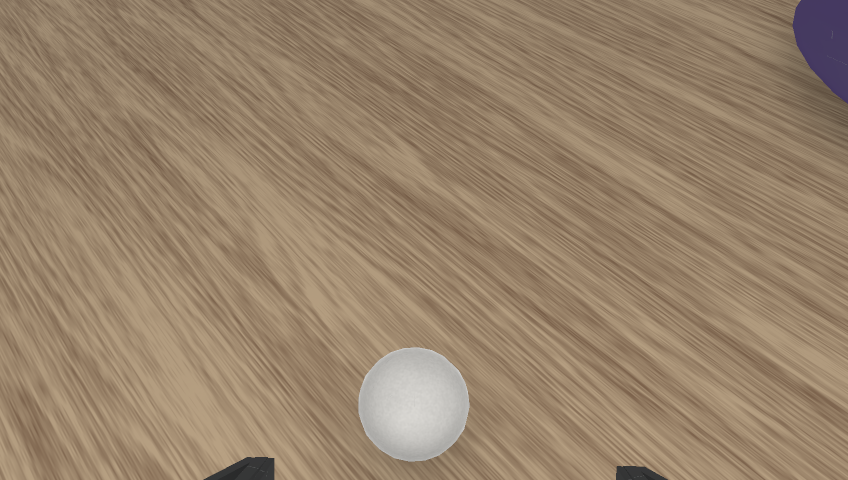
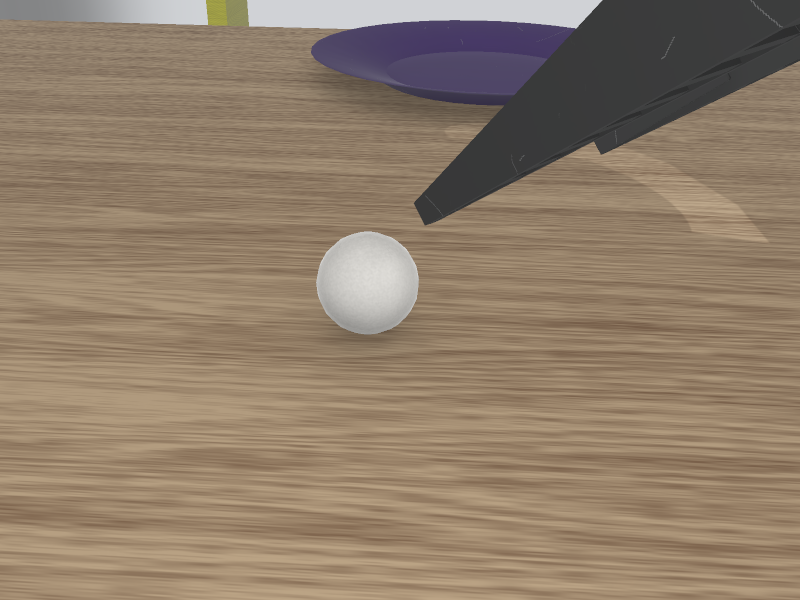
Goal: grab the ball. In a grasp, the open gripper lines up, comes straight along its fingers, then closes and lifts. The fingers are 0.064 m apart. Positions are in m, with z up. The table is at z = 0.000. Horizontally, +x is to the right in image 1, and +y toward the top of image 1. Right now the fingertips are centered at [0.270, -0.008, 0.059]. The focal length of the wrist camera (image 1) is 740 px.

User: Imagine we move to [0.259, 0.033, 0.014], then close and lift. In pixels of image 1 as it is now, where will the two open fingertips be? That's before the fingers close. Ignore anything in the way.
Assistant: [281, 418] and [517, 423]

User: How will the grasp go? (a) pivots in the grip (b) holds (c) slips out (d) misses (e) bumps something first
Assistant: b

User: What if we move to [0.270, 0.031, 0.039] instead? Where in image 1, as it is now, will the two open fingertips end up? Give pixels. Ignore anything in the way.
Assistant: [310, 368] and [571, 373]

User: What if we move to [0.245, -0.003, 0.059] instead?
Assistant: [148, 445] and [476, 452]
